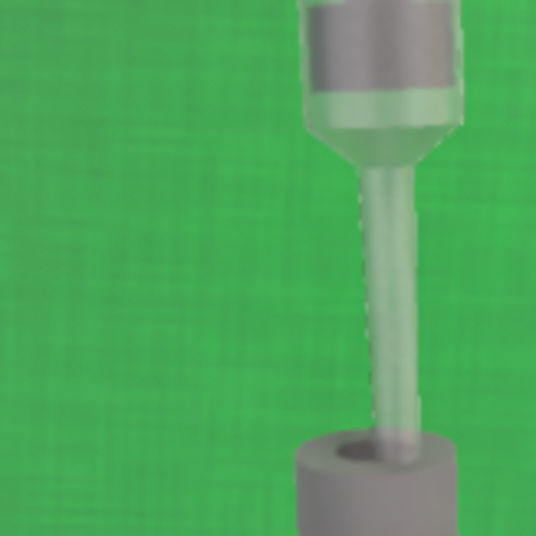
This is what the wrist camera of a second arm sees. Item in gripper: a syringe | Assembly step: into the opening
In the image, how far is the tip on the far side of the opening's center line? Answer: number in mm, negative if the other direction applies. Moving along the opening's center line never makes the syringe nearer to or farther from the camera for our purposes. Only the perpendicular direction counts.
-2.1
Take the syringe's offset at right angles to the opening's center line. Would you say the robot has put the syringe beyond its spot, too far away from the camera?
No
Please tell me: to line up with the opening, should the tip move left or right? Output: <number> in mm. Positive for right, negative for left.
-1.6
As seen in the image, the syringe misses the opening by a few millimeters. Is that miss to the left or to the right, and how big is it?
To the right, 1.6 mm
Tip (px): [397, 455]
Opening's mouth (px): [375, 450]
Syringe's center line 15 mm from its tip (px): [389, 253]
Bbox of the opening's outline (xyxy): [335, 438, 415, 462]
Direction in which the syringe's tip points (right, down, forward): [0.04, 0.99, 0.10]
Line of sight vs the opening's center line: 73 degrees
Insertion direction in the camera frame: [0.03, 0.99, 0.10]
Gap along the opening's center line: 0.2 mm
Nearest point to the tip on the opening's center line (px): [375, 448]
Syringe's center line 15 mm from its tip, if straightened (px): [391, 253]
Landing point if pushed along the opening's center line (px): [397, 458]
